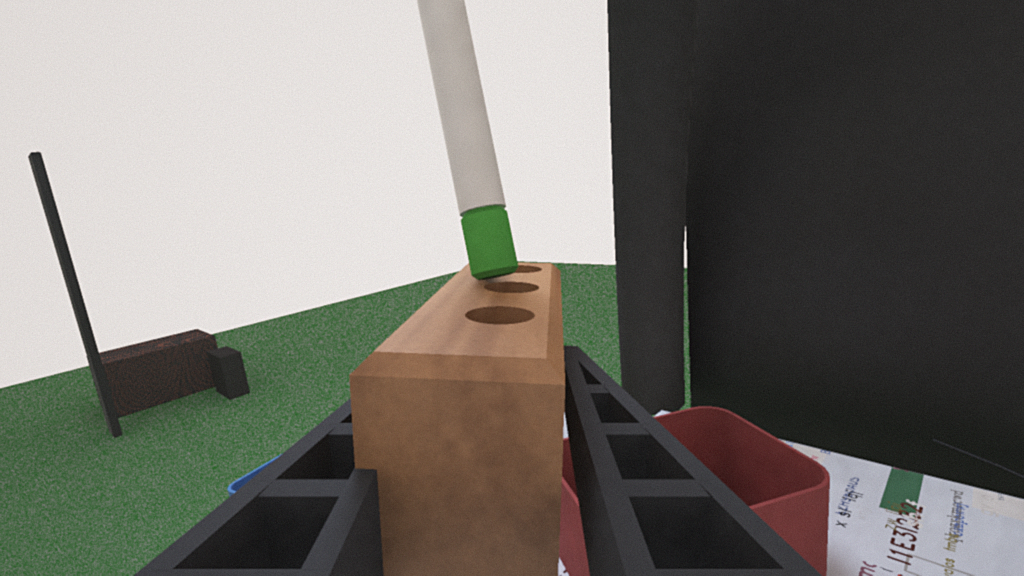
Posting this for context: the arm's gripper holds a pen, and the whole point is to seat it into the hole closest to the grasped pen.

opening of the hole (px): [511, 287]
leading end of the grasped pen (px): [496, 276]
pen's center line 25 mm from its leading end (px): [470, 146]
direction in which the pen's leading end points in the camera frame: [0.20, 0.98, -0.04]
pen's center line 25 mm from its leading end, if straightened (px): [496, 136]
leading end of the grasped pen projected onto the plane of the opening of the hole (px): [496, 283]
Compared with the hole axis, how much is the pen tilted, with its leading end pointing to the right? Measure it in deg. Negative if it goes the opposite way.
11.8
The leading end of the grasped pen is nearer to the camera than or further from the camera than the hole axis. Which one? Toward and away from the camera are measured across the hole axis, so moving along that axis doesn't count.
further
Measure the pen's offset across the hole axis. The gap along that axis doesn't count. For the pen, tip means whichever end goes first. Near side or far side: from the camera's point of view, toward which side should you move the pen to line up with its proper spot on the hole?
Near side
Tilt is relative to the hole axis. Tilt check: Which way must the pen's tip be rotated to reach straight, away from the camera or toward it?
The tip must be rotated 15.0° away from the camera.
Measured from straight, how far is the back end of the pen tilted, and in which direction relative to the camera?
15.0°, away from the camera
